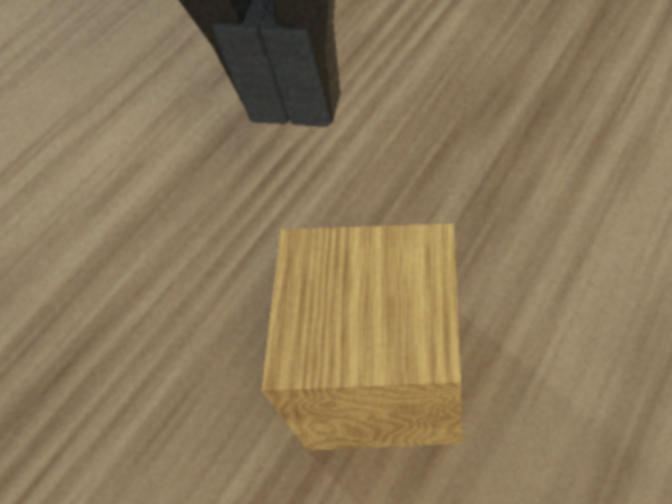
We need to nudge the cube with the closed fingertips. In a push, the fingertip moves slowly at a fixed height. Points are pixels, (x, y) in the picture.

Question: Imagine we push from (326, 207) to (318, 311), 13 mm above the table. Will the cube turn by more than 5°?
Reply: Yes.
